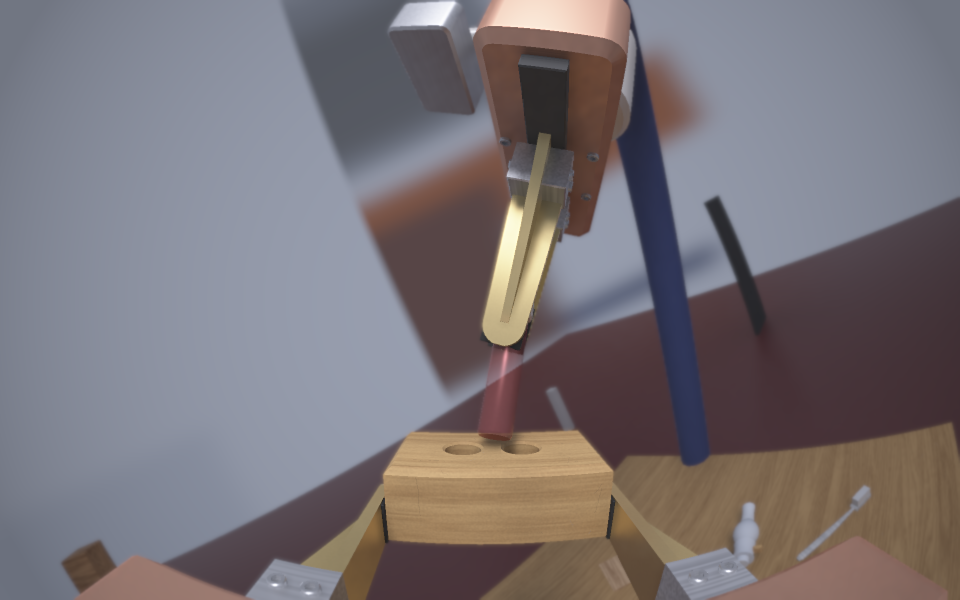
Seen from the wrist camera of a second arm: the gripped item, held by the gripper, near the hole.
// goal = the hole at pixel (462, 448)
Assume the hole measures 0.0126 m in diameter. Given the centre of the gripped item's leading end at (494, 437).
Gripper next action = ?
Swing the gripped item's rear end 10° left and 28° toward the camera, pivoting on its tip. Move the gripped item 11 mm left and 1 mm away from the camera. Then push it straight in.
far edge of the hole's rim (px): (463, 442)
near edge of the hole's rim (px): (462, 454)
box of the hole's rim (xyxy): [444, 442, 480, 454]
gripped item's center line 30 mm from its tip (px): (507, 357)
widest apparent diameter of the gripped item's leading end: 31 px
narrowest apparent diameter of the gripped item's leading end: 5 px
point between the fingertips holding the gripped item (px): (502, 348)
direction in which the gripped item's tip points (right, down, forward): [-0.17, 0.85, -0.50]
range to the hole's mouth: 13.6 cm
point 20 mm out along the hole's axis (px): (462, 392)
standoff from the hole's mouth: 4 mm
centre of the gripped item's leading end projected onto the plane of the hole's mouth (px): (494, 449)
